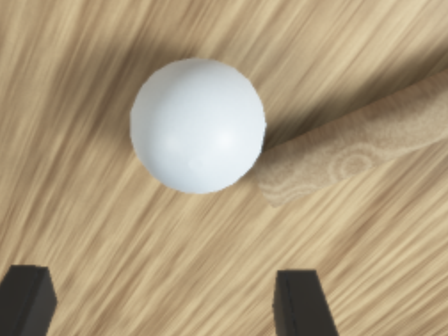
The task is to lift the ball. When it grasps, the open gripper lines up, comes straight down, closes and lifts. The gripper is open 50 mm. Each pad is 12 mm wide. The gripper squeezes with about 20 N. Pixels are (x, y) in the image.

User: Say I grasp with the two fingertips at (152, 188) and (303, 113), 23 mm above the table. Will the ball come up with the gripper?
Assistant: Yes.
